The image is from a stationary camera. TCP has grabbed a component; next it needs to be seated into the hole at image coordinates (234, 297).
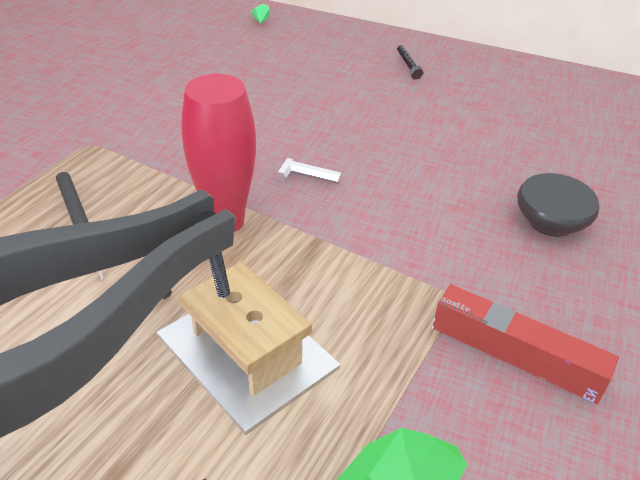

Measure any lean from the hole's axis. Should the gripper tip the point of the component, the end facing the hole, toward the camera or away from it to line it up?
Away from it

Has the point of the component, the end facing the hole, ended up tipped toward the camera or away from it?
Toward the camera

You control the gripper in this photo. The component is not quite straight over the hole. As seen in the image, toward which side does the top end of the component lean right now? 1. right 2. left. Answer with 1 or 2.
2

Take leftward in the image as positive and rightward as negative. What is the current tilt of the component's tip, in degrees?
-5°

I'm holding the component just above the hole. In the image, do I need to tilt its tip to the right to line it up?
No

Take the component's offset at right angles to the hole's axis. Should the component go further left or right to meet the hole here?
right

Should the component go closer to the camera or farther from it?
Farther

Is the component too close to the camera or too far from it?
Too close

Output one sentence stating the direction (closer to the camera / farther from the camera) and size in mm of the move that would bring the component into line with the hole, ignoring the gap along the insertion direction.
Move it 3.3 mm farther from the camera.
